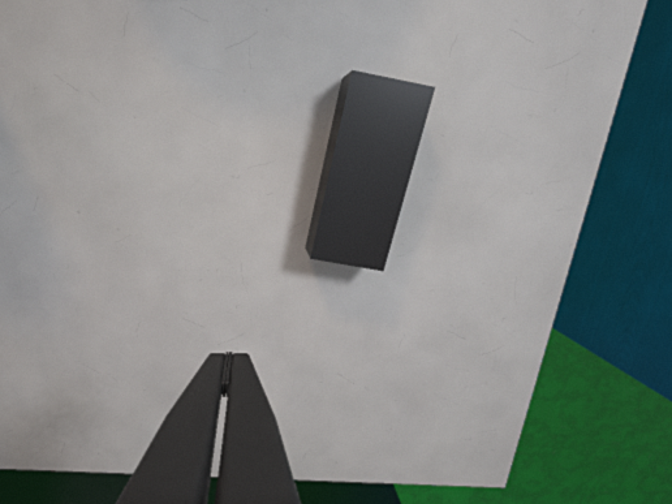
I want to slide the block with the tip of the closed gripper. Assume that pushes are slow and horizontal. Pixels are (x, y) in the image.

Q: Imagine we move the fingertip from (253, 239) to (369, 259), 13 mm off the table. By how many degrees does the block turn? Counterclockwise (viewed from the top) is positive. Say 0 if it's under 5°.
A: 38
